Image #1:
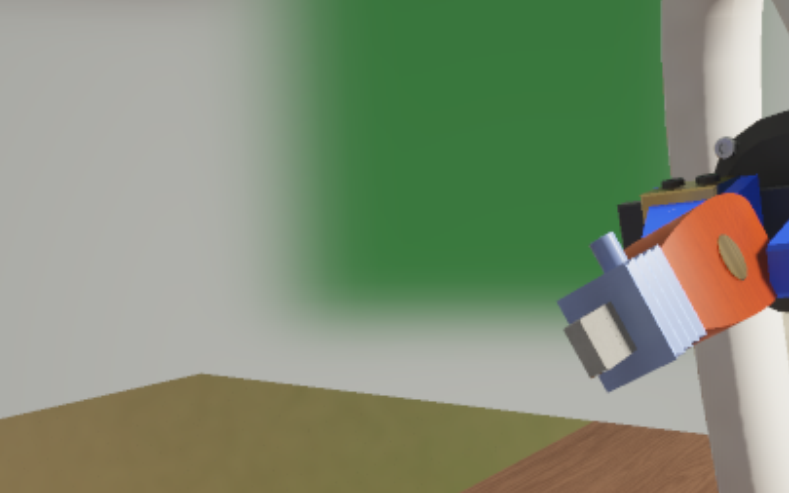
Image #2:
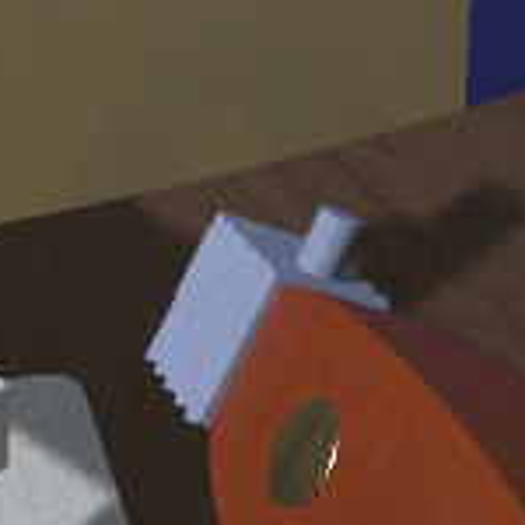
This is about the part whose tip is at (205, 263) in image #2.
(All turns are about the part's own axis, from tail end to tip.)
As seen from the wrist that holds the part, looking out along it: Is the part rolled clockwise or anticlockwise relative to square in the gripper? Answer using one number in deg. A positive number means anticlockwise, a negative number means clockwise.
-22.3
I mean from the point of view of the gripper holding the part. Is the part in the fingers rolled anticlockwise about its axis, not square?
No
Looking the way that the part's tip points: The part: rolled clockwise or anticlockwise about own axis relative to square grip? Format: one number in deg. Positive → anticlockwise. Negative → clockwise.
-22.3
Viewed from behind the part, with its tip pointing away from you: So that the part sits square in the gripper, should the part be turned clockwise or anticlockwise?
Anticlockwise
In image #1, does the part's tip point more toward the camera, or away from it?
Toward
